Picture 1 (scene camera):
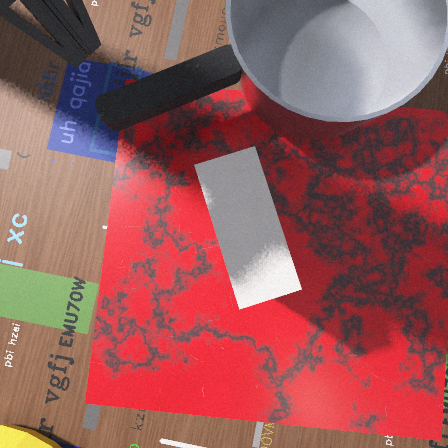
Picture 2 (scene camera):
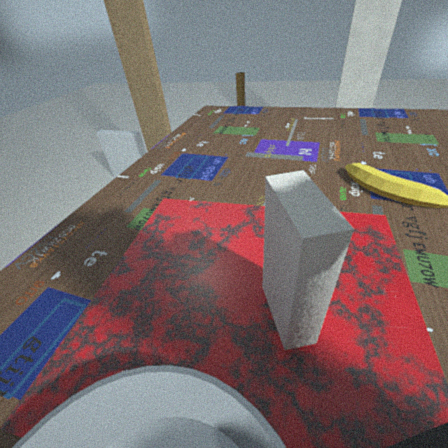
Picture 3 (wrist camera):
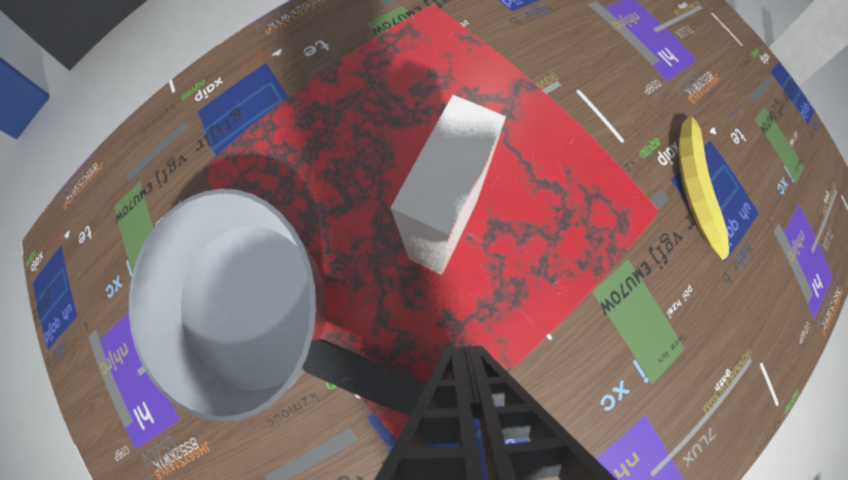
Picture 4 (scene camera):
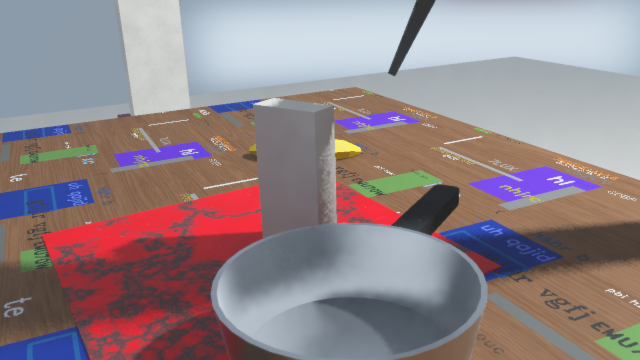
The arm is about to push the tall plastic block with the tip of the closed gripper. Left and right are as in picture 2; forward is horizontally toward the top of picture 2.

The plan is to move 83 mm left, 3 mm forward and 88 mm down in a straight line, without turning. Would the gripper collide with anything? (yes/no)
no
